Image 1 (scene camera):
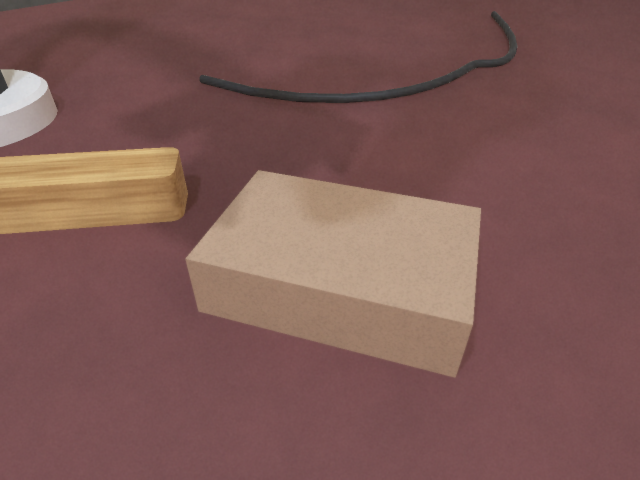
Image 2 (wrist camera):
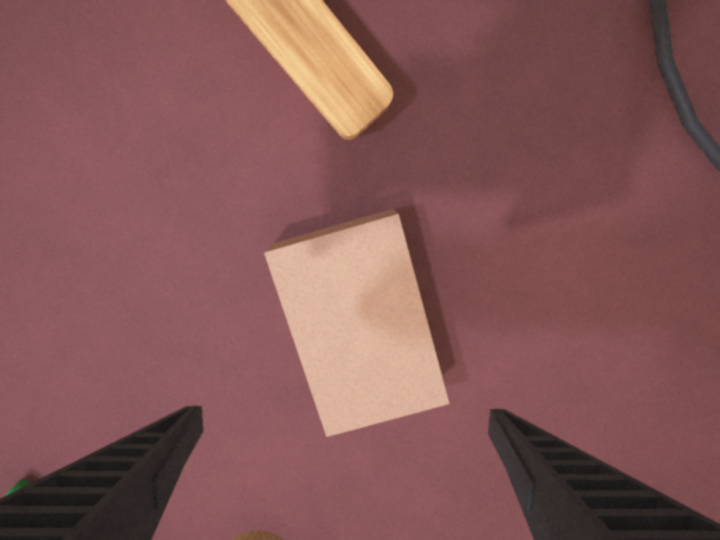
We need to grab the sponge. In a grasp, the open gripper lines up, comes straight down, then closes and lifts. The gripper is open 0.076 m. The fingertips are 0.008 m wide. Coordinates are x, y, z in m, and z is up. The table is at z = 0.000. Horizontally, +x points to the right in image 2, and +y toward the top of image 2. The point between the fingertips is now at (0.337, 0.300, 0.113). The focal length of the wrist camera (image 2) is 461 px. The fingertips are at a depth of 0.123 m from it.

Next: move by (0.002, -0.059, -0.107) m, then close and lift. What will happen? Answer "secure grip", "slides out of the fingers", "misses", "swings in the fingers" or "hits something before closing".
slides out of the fingers
